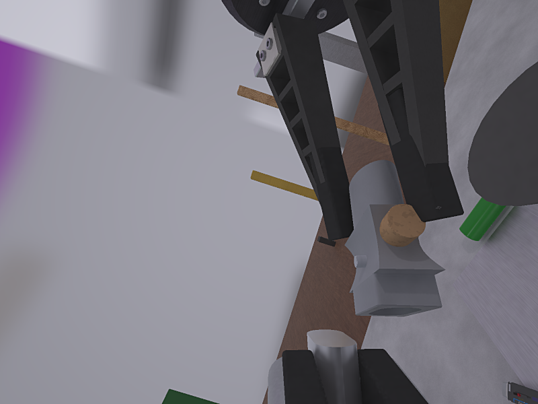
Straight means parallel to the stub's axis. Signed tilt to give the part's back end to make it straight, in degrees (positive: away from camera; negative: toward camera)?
-13°
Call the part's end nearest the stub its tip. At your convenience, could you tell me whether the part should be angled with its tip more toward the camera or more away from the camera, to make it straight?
Away
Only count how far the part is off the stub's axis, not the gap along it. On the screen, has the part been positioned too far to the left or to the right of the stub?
It has been positioned too far to the right.
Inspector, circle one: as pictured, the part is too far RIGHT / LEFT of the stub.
Right
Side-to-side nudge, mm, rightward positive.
-18.1 mm
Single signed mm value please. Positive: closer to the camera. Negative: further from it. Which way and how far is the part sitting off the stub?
-18.3
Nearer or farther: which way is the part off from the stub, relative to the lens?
Farther
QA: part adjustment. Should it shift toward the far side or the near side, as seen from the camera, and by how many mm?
Near side, 18.3 mm
